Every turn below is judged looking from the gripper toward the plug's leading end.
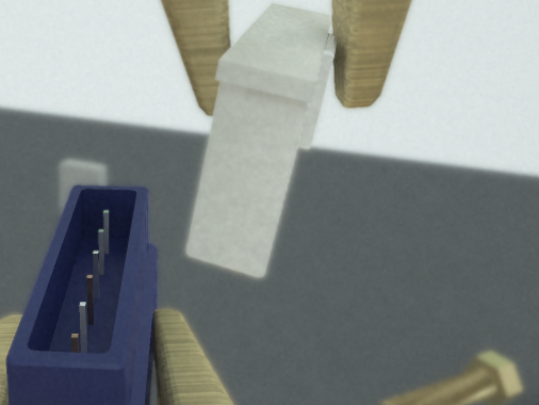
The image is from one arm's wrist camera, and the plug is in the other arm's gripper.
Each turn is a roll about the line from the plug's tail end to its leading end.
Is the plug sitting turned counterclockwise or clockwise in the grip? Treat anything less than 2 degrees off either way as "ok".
Clockwise
